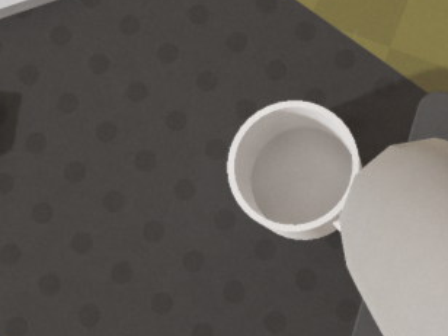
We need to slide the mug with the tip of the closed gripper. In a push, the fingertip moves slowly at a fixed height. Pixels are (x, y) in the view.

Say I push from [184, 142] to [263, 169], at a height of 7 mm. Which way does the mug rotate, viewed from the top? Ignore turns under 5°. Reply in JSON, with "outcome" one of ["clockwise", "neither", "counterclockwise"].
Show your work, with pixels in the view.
In the view, it goes mostly right.
The center of mass is at [307, 181]. Projected to the push's height, it's at [310, 186].
The push's line passes through the center of mass.
Pushing right, through the center of mass, slides it with almost no turn.
Answer: {"outcome": "neither"}
